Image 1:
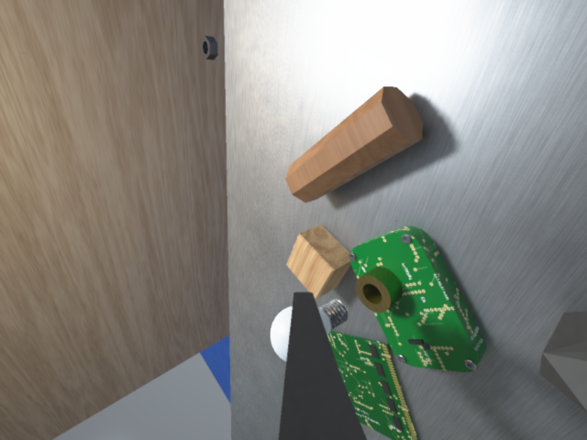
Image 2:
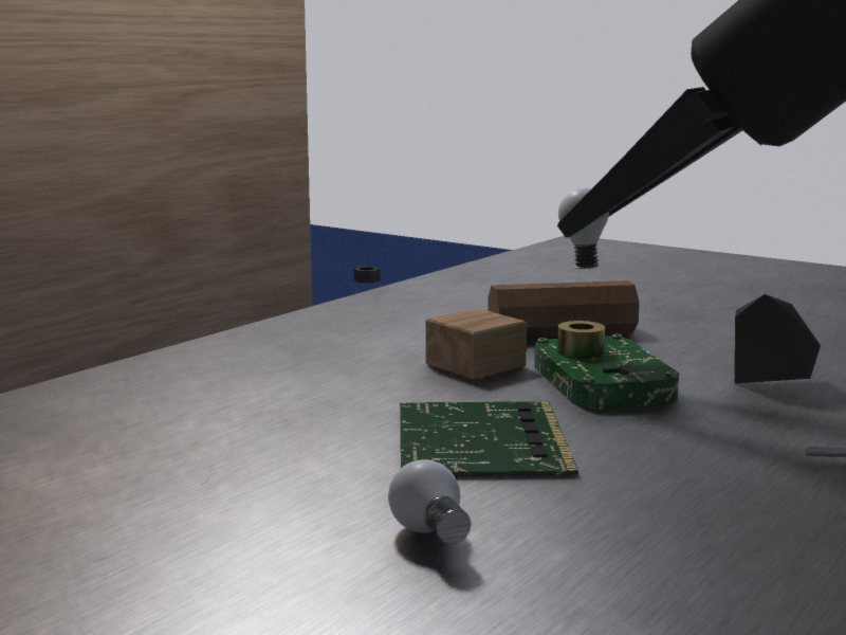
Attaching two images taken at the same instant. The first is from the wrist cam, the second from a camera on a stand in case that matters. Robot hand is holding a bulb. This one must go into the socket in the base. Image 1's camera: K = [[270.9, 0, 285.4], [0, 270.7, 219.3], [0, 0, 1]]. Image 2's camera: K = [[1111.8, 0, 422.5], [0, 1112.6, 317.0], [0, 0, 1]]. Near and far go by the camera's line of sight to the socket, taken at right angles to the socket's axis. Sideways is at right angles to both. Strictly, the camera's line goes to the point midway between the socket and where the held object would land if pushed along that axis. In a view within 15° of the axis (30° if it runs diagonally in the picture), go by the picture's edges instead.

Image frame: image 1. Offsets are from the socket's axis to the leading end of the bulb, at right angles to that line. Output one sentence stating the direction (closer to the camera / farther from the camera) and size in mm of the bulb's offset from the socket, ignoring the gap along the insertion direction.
The bulb is 4.4 mm closer to the camera.
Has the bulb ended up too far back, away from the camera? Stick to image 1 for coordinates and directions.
No
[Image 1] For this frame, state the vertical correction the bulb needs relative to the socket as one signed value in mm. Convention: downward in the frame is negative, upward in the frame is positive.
-3.1 mm
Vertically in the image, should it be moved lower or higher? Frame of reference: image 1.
Lower
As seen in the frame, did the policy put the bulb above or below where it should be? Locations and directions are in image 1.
Above
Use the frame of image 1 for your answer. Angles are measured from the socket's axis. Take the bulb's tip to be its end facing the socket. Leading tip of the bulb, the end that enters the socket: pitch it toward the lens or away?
Away
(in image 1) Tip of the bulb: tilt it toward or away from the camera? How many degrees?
Away, 3°
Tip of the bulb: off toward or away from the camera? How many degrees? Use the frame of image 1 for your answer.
Toward, 3°
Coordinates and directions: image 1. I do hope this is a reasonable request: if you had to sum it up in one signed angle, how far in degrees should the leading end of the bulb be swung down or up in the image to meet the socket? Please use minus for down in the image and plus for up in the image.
+5°
